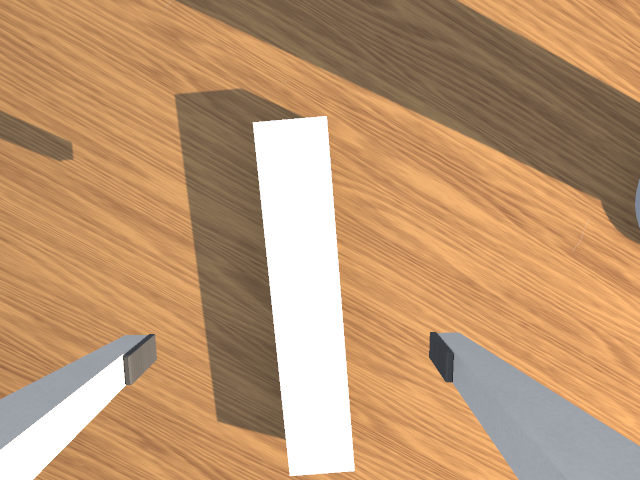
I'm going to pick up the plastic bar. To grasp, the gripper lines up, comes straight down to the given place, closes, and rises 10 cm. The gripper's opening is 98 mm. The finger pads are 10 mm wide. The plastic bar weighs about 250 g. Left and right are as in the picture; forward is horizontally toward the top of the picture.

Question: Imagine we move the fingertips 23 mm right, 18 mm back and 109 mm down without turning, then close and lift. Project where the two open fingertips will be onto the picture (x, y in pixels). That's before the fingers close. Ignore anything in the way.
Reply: [266, 302] and [412, 301]

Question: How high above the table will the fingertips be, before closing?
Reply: 4 mm

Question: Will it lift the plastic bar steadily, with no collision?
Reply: Yes.

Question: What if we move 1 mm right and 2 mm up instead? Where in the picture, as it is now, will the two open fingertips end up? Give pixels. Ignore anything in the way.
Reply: [155, 349] and [432, 347]

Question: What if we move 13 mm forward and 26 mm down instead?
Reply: [183, 291] and [411, 289]
